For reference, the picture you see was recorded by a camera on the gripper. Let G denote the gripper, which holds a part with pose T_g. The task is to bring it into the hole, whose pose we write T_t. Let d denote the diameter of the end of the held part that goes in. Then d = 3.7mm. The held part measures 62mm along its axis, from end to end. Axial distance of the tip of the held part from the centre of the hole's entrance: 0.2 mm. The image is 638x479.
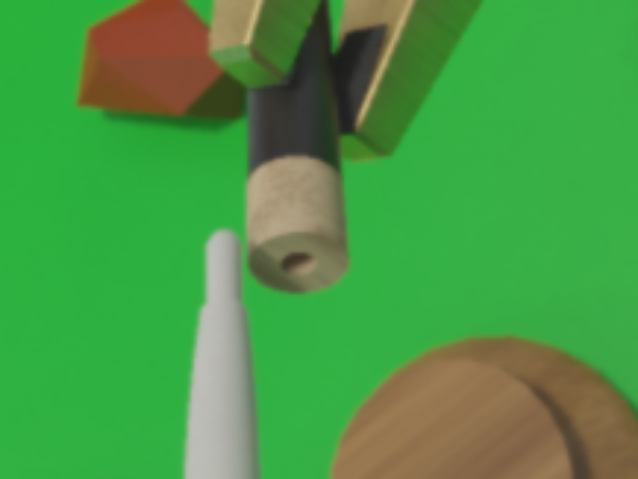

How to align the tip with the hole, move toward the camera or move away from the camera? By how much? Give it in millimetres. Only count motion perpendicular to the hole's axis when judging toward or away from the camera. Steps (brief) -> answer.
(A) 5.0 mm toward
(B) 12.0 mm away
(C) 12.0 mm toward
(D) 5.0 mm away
Tip at (225, 237), hole at (298, 263)
Gap along the axis ≈ 0.2 mm
Pushed straight in, it lands at (225, 236)
Its miss has a component of 28.4 px toward the camera
Scale that way ≈ 5.63 px/mm
Offset = 28.4 / 5.63 = 5.0 mm
Answer: D
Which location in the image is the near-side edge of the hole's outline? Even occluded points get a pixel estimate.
(298, 252)
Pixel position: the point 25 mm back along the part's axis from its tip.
(223, 451)
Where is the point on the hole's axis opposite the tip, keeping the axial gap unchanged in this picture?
(298, 264)
